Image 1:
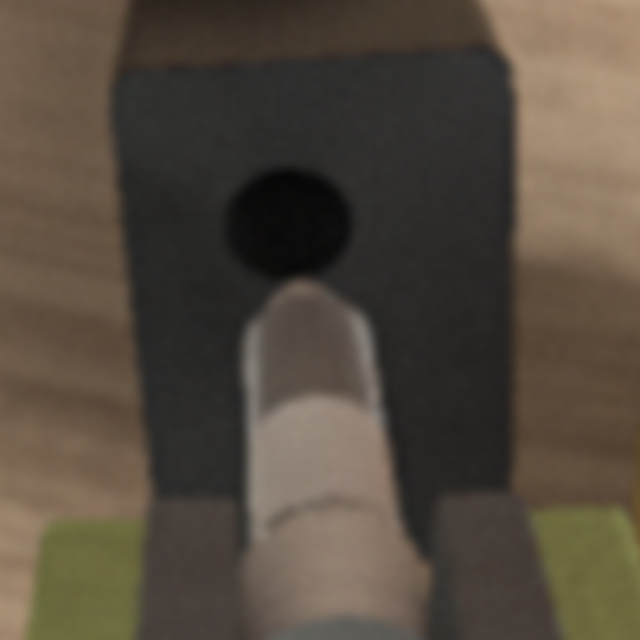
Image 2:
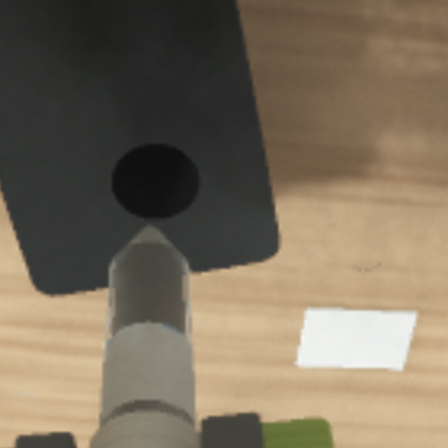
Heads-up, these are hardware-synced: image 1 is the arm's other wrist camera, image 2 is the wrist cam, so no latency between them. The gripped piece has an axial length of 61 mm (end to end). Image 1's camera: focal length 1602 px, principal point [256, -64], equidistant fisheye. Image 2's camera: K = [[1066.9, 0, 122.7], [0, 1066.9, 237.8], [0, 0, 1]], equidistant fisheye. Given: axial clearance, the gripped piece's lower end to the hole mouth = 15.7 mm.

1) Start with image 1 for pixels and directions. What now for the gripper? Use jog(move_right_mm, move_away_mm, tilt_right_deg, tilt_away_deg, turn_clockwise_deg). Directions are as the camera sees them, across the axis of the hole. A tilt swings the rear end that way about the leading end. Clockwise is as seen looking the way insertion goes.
jog(-0.9, -0.2, 0, 0, 0)

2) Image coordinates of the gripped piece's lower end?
[302, 292]

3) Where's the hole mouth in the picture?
[288, 225]

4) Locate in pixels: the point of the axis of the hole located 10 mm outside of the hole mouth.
[291, 266]

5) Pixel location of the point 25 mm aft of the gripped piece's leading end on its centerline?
[315, 423]

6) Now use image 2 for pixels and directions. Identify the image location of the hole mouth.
[155, 182]

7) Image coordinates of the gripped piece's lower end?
[149, 234]

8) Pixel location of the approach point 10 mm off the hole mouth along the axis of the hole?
[155, 214]

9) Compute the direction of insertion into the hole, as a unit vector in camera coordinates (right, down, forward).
[0.02, -0.56, 0.83]

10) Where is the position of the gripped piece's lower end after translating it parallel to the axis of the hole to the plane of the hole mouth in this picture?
[150, 182]

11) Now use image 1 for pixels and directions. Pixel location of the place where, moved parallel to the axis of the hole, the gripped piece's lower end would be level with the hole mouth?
[296, 226]
